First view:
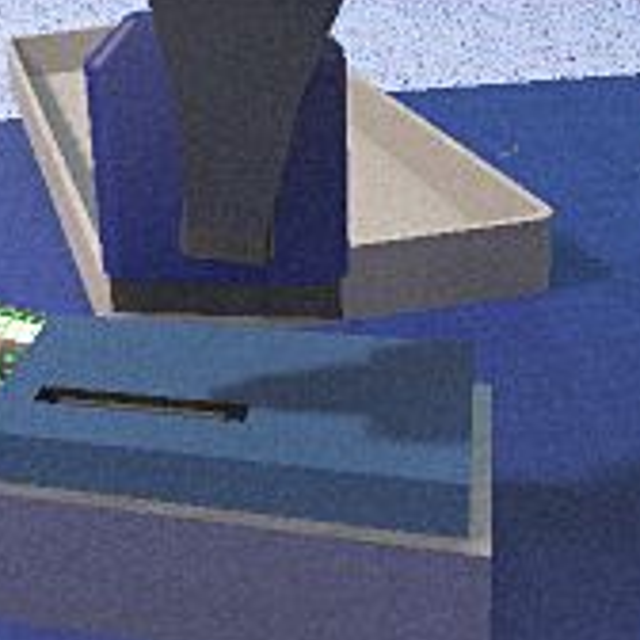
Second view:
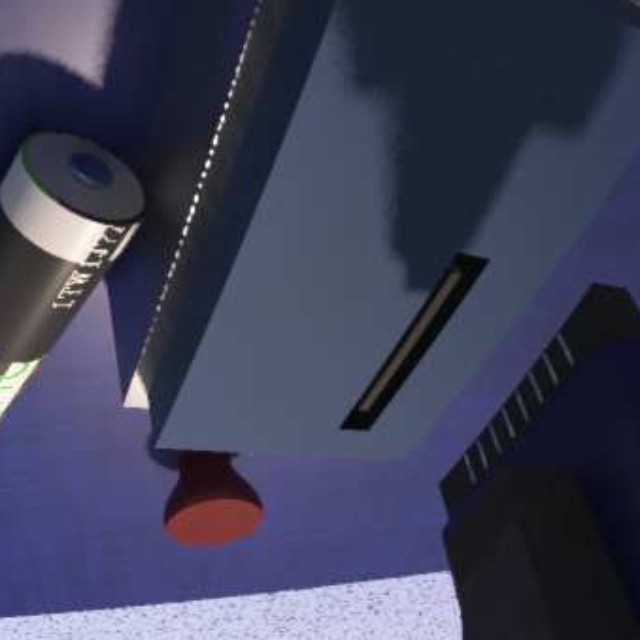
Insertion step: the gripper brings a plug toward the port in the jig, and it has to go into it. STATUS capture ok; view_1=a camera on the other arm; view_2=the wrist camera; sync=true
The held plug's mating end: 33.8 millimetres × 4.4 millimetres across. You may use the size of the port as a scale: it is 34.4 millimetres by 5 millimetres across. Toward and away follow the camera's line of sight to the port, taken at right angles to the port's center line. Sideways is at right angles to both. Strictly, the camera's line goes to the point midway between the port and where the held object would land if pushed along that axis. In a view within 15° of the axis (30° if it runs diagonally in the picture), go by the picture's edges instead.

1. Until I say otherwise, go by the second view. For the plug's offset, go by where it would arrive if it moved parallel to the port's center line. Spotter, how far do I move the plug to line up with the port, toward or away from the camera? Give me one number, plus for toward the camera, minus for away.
-10.1 mm

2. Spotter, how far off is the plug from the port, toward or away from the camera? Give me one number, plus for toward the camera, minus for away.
+10.1 mm

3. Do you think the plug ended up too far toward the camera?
Yes

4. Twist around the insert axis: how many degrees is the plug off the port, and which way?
4.3°, counterclockwise

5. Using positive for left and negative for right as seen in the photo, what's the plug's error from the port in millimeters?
-10.7 mm

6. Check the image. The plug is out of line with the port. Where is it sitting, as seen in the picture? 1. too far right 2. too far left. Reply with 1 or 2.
1
